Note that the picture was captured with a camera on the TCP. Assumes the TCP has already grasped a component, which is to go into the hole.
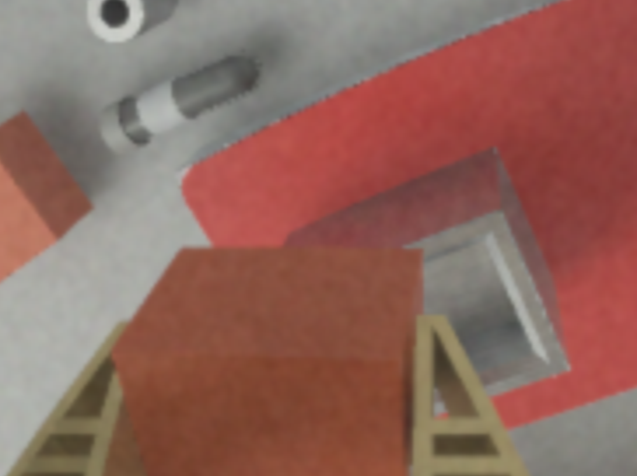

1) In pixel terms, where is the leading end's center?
[304, 312]
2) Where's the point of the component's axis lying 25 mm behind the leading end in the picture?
[265, 415]
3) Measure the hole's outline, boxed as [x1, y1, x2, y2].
[287, 245, 535, 424]
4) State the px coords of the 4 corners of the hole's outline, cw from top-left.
[287, 324], [484, 245], [535, 358], [350, 424]
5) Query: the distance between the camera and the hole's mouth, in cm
14.7 cm
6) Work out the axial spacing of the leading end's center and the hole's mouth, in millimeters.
19 mm
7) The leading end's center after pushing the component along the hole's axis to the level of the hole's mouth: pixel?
[323, 259]
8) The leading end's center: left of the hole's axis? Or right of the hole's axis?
left
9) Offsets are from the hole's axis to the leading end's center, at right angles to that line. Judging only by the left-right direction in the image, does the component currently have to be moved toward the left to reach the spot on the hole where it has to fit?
No
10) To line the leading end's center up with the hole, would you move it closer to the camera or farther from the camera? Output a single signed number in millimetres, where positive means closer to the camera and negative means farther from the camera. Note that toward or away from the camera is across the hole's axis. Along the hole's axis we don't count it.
-12
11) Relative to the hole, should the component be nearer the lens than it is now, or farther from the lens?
Farther
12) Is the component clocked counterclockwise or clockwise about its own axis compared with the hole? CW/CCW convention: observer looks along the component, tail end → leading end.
clockwise
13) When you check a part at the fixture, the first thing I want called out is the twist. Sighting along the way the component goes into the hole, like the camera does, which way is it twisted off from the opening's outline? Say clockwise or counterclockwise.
clockwise
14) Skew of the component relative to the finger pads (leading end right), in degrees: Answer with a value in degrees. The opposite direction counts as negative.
4
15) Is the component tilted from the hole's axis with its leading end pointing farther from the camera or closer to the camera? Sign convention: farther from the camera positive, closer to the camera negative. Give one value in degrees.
-3
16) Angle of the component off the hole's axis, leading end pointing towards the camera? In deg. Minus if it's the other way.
3
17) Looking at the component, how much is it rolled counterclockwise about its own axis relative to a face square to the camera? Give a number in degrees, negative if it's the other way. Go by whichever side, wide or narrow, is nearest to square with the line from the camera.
24
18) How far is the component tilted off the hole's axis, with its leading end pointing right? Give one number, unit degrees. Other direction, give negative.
2
